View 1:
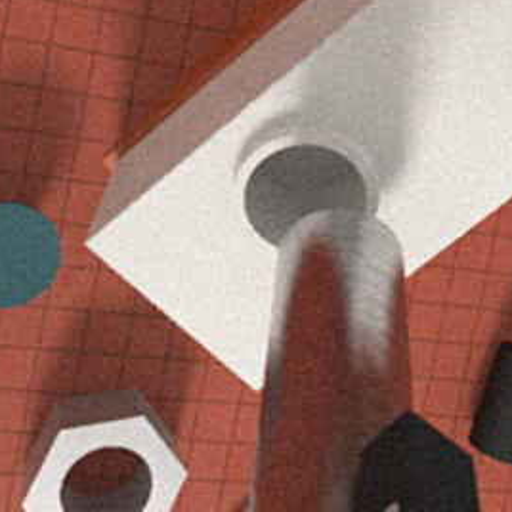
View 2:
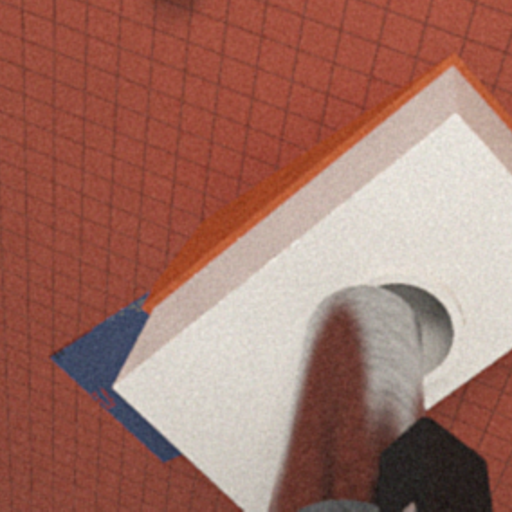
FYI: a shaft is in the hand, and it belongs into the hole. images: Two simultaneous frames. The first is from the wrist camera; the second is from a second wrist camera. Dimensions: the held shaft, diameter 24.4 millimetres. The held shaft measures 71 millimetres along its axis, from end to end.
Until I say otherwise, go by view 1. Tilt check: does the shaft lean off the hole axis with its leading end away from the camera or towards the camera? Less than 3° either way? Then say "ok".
Towards
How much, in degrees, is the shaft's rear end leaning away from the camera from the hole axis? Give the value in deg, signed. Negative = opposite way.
5.1
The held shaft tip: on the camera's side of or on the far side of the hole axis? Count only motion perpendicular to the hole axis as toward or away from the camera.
Far side
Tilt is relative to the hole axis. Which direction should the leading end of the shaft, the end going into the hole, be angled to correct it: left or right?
left
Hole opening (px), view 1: (305, 200)
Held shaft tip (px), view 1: (340, 261)
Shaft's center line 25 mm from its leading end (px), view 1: (338, 352)
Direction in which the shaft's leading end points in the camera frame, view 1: [-0.02, -0.45, 0.89]
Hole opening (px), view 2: (397, 333)
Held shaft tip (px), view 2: (363, 339)
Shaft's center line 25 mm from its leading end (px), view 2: (358, 403)
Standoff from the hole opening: 12.9 mm
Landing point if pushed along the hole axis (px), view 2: (367, 307)
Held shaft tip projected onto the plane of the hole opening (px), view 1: (339, 226)
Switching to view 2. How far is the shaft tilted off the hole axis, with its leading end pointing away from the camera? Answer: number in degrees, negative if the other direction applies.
5.2
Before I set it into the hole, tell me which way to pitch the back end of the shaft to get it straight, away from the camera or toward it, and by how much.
Away from the camera by 5.2°
